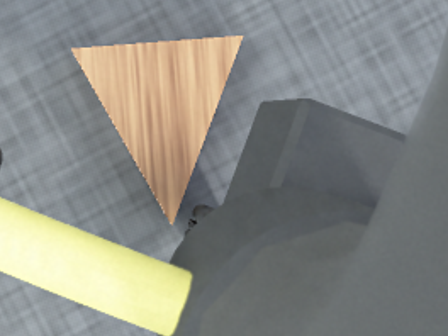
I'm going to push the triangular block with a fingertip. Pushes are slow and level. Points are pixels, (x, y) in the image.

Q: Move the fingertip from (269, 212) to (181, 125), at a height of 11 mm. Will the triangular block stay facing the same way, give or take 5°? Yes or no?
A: Yes
